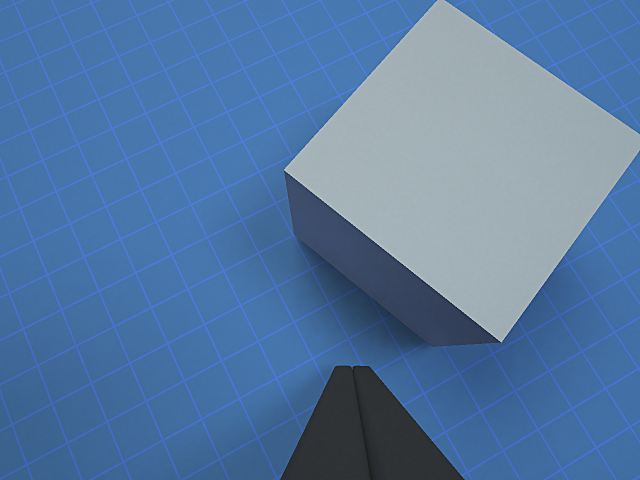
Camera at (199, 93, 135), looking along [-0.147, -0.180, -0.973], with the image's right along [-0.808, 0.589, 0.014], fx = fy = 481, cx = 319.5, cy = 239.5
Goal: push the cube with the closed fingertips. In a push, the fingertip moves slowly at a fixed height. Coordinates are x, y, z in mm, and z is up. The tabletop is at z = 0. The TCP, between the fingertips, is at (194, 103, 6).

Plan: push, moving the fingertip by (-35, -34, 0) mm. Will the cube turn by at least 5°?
Yes.

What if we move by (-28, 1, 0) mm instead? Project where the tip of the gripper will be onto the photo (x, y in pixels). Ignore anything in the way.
(437, 314)

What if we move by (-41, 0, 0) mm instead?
(473, 283)
